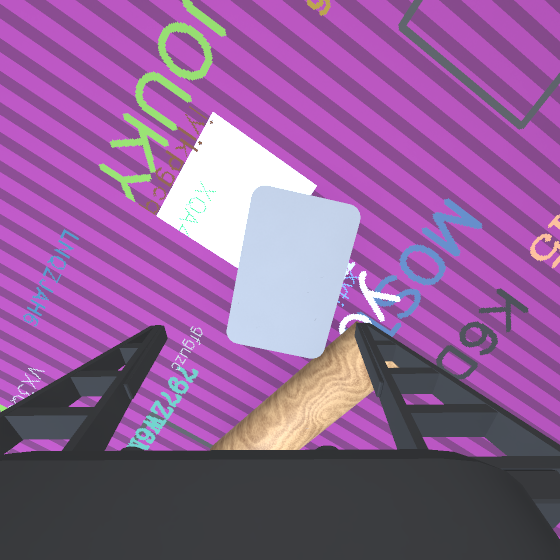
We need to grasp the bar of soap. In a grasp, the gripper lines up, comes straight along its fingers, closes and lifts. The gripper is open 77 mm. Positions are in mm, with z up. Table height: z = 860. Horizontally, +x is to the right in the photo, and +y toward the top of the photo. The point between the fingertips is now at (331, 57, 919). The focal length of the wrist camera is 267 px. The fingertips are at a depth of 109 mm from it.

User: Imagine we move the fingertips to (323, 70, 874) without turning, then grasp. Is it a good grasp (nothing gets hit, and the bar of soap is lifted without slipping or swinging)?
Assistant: No
